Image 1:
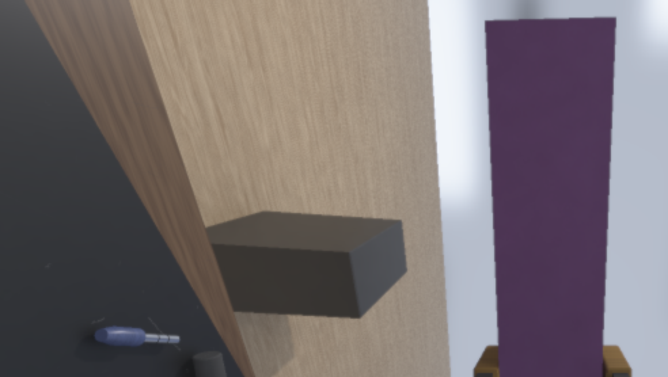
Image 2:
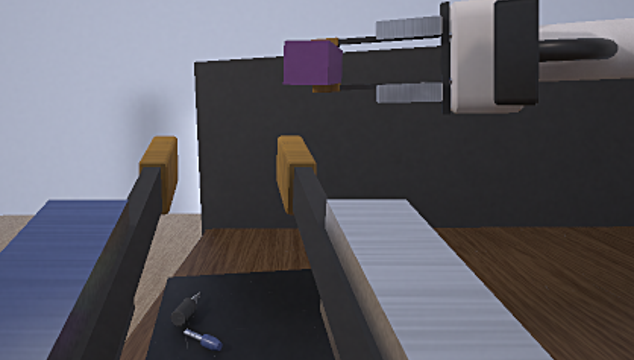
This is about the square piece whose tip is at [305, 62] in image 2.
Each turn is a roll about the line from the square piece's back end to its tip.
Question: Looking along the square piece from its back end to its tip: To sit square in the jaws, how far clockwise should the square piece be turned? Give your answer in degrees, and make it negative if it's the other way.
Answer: 3

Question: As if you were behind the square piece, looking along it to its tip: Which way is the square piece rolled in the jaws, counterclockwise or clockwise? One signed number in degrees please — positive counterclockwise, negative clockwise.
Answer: 3
